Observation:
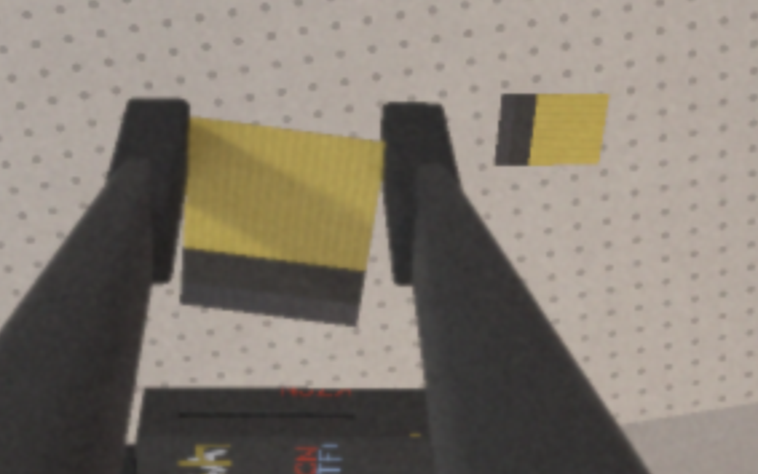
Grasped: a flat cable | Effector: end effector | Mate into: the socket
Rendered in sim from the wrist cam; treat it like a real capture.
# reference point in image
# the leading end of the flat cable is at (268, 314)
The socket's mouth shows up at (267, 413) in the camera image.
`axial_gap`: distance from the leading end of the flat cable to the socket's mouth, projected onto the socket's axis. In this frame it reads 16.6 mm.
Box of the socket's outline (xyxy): [179, 410, 355, 416]
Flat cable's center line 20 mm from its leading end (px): (281, 197)
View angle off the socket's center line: 49°
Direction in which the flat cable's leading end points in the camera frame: [-0.11, 0.83, 0.55]
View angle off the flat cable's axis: 45°
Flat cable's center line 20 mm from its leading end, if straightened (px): (270, 182)
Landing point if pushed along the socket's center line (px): (267, 413)
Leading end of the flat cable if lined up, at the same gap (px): (268, 314)
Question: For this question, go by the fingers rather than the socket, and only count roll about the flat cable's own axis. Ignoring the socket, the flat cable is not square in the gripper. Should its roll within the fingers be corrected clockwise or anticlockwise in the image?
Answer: Anticlockwise
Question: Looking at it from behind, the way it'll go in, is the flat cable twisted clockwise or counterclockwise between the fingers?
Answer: clockwise
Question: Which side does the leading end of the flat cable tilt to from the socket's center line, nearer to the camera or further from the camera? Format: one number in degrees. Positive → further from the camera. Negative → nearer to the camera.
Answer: 9
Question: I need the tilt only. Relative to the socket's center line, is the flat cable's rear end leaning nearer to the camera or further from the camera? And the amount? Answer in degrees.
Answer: Nearer, 9°
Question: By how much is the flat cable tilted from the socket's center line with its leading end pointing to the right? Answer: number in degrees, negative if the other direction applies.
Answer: -4
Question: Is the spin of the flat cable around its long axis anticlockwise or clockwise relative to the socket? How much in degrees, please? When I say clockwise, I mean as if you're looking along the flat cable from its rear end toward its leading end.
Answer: Clockwise, 5°
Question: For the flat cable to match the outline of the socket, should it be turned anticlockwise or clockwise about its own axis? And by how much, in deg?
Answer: Anticlockwise, 5°
